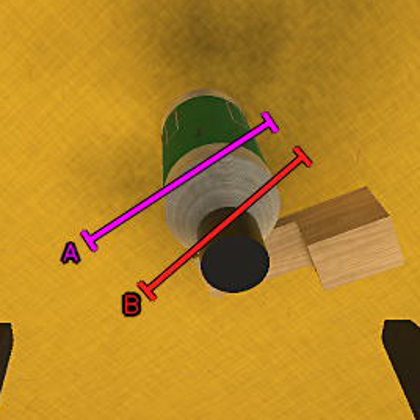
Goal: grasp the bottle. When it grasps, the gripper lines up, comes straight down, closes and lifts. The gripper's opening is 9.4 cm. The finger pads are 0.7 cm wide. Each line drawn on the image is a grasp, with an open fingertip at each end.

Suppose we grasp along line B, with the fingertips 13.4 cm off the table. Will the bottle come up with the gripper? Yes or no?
Yes
